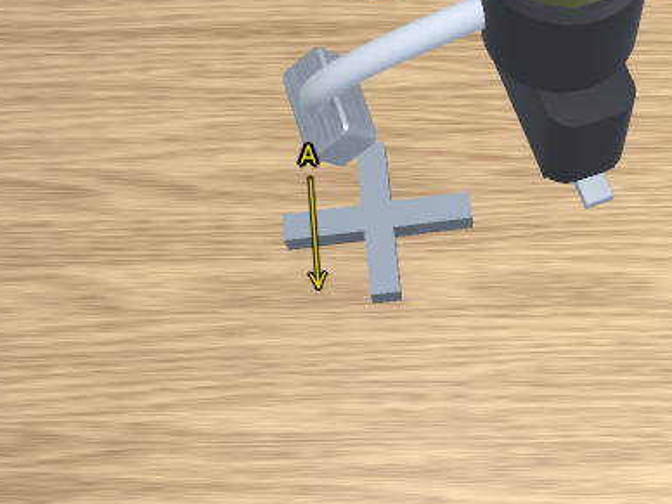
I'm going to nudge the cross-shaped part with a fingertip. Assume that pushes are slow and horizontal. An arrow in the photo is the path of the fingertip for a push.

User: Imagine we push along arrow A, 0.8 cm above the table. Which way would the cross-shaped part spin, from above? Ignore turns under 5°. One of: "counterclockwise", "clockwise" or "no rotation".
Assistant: counterclockwise
